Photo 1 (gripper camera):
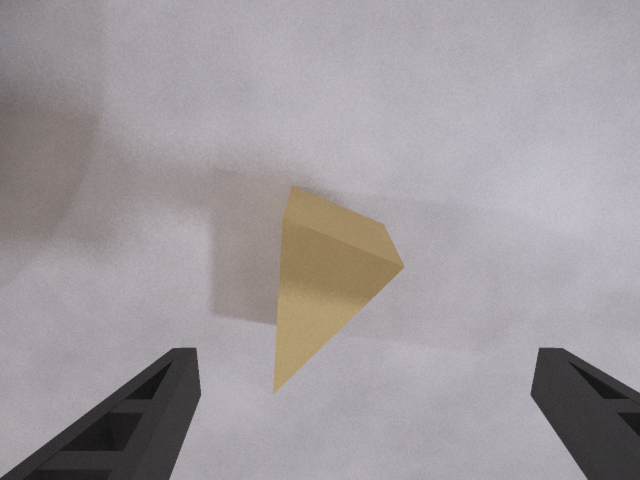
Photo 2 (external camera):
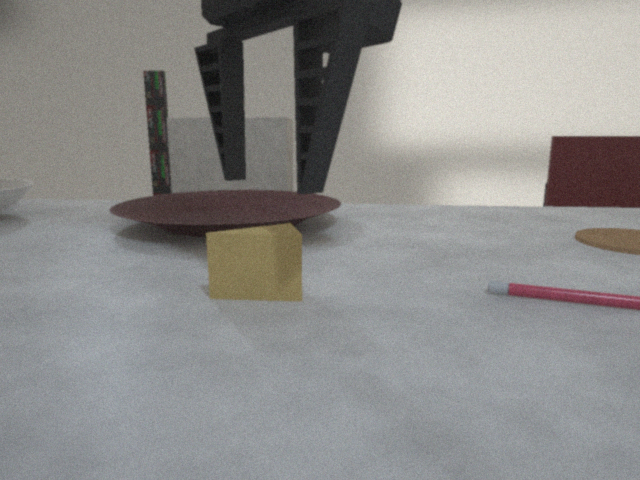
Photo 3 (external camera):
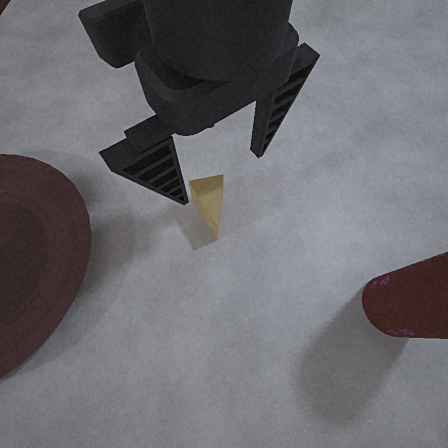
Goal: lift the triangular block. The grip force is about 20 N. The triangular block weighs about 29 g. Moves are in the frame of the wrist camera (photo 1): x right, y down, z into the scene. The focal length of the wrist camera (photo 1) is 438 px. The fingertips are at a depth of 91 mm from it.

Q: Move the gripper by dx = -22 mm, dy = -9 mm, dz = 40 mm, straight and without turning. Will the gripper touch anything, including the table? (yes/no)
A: no

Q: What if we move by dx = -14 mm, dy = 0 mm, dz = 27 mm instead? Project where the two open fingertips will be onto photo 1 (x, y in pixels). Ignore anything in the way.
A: (175, 342) and (435, 342)

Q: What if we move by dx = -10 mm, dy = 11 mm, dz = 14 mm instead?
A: (175, 399) and (465, 398)

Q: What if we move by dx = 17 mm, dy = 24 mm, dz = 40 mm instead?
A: (293, 411) and (526, 411)

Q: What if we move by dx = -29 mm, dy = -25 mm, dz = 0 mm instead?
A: (59, 249) and (395, 249)

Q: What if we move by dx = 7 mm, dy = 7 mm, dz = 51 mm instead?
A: (263, 344) and (479, 344)

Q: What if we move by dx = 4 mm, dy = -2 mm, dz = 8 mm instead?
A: (225, 353) and (534, 353)

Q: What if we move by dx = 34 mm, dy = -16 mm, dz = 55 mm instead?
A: (346, 273) and (556, 273)
